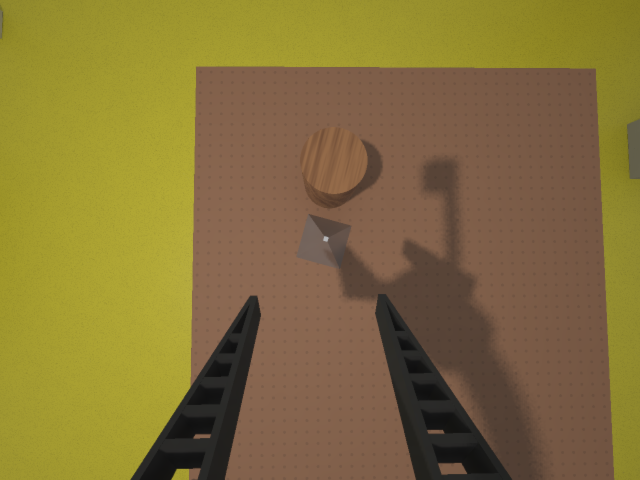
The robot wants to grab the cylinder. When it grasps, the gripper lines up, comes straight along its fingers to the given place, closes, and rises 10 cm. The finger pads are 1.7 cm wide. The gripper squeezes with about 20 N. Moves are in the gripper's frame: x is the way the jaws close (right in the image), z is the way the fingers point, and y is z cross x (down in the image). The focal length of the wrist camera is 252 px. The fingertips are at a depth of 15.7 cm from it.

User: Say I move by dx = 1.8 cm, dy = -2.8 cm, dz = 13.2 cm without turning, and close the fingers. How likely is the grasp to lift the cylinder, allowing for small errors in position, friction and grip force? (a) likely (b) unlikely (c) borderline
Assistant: c

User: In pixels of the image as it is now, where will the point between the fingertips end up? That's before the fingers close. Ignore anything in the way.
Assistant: (334, 185)

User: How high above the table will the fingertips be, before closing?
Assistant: 7.1 cm

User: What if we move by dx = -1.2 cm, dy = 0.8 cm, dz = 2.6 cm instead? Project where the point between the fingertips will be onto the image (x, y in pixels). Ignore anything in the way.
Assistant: (301, 285)

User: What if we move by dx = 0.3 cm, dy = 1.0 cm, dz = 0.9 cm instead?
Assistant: (321, 304)
